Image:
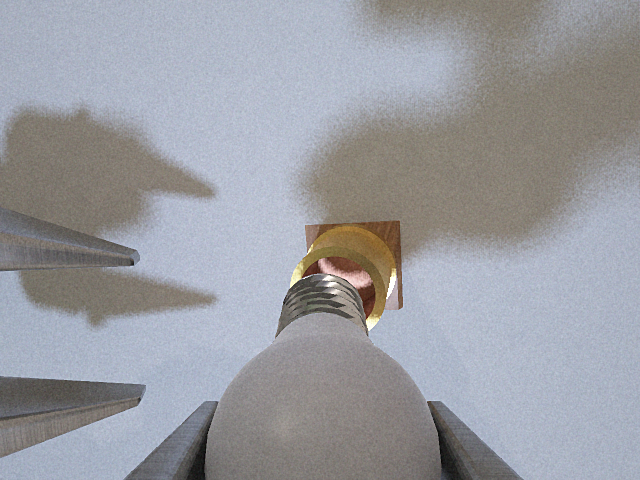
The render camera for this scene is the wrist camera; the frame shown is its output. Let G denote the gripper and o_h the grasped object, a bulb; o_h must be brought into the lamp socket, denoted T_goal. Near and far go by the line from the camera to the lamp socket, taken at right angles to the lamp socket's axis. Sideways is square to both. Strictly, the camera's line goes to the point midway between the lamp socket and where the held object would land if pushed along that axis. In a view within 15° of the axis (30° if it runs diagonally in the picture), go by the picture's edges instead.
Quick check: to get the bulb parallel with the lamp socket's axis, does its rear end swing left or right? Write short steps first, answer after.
Leading end at [322, 308]
50 mm back along its center line: [322, 433]
If it were straight, that would be at [264, 405]
The difference has a component of 64.9 px right
At about 5.13 px/mm, that's 64.9 / 5.13 = 12.7 mm
Its rear end leans asin(12.7 / 50) = 15° that way, so its leading end points left
Final answer: left
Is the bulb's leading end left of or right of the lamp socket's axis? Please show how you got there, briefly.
Leading end at [322, 308], lamp socket at [336, 294]
Gap along the axis ≈ 14.5 mm
Pushed straight in, it lands at [331, 292]
Its miss has a component of 4.9 px left
Scale that way ≈ 2.85 px/mm
Offset = 4.9 / 2.85 = 1.7 mm
Final answer: left
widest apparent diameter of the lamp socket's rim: 78 px
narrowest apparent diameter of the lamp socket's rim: 71 px
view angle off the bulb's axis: 29°
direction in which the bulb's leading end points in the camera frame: [0.00, -0.33, 0.95]
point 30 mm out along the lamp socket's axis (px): [315, 331]
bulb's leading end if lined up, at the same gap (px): [327, 309]
